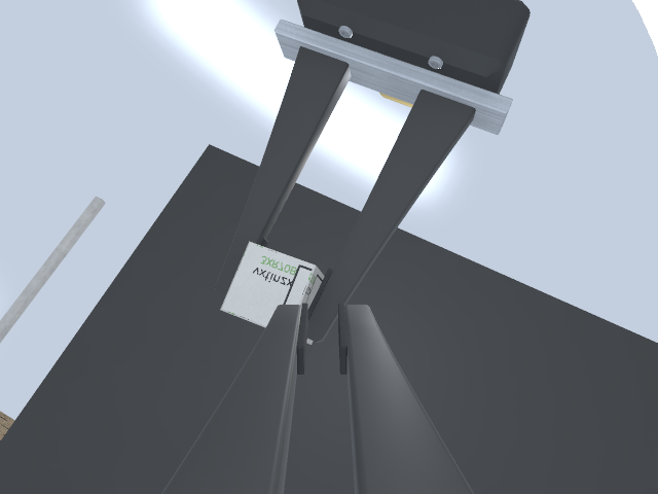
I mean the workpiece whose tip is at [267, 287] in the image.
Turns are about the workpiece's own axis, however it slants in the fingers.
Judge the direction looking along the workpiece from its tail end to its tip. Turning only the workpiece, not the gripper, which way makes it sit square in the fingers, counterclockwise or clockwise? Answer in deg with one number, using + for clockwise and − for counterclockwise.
-5
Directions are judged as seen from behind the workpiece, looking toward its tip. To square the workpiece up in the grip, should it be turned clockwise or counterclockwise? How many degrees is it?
5° counterclockwise
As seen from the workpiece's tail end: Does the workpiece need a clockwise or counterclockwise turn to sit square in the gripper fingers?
Counterclockwise
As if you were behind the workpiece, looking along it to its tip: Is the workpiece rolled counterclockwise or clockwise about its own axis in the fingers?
Clockwise
